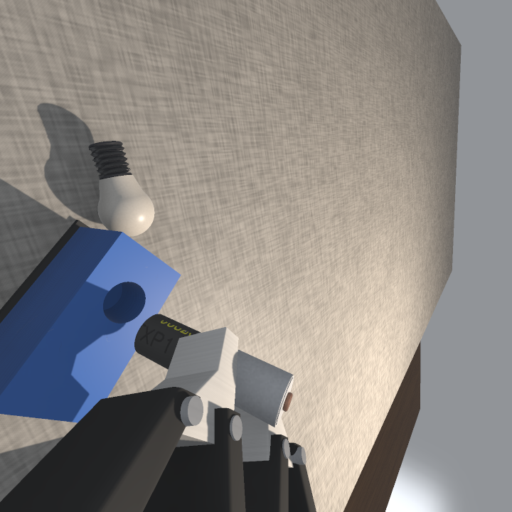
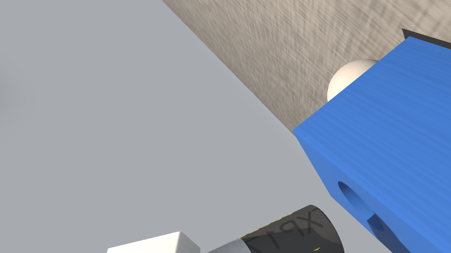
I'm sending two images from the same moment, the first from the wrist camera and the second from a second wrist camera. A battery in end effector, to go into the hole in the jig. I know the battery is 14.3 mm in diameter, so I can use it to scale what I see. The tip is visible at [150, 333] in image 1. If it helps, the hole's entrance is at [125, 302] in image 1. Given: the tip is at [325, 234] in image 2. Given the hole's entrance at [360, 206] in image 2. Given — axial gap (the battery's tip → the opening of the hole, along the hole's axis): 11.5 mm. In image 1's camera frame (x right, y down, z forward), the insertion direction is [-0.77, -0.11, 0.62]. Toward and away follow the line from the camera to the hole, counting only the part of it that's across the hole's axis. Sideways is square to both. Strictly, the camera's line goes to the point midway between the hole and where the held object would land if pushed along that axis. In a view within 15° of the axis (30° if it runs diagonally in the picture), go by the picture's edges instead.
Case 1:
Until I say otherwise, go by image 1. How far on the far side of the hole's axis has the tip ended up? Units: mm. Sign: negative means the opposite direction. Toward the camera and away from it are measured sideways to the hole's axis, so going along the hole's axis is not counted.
7.8

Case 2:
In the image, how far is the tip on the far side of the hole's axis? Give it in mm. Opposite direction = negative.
7.8

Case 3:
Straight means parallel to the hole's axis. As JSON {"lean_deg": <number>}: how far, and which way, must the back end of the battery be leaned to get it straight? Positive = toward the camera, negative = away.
{"lean_deg": 19.9}

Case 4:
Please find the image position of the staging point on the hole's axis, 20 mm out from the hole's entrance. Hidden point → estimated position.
[155, 316]

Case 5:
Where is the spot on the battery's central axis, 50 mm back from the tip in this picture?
[285, 400]

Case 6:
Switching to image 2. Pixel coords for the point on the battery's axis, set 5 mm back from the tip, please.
[305, 244]

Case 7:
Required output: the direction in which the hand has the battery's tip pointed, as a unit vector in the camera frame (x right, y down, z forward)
[0.90, -0.35, 0.25]

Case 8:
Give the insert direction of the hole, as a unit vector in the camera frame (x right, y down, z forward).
[0.78, -0.62, 0.07]

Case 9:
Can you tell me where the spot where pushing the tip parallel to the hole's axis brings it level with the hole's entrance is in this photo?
[366, 201]

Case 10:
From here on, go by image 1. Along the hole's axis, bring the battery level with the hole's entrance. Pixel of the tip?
[133, 324]

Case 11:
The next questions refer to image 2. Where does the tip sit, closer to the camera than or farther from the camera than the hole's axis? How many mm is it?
closer, 9.4 mm

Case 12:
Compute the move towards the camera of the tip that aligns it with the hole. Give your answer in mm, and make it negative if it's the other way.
-9.4
